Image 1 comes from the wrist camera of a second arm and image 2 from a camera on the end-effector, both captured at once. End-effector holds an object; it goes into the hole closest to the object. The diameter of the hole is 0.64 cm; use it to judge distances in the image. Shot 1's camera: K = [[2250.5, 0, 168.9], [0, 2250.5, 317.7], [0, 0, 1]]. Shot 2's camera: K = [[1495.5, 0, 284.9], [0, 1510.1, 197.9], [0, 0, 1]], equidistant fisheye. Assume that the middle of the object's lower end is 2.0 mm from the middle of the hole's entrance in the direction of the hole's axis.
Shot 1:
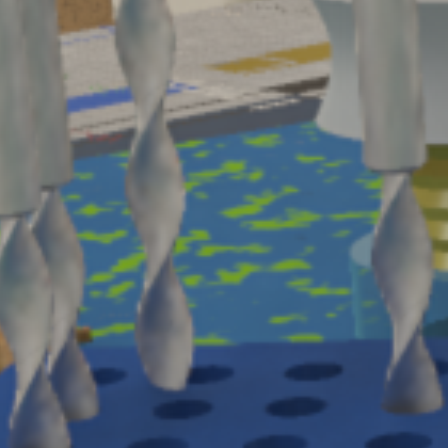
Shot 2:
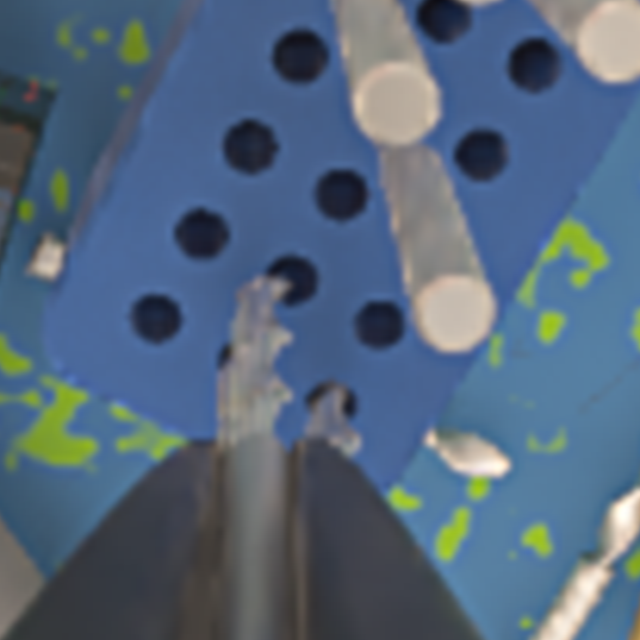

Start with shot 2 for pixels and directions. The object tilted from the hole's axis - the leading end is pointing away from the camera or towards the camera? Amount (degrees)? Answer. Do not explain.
2° away
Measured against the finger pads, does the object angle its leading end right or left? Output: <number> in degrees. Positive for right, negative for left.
0
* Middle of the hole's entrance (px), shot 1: (181, 409)
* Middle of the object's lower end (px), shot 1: (167, 382)
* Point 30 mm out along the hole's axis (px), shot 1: (153, 120)
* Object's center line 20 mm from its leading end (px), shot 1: (154, 192)
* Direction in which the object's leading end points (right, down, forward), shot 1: [0.06, 0.97, 0.25]
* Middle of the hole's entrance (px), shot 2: (291, 280)
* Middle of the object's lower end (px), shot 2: (262, 290)
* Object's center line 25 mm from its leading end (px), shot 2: (260, 376)
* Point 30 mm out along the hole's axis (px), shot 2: (296, 394)
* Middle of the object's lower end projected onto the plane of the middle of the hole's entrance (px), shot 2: (262, 283)
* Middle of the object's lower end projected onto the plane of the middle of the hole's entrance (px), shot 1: (169, 401)
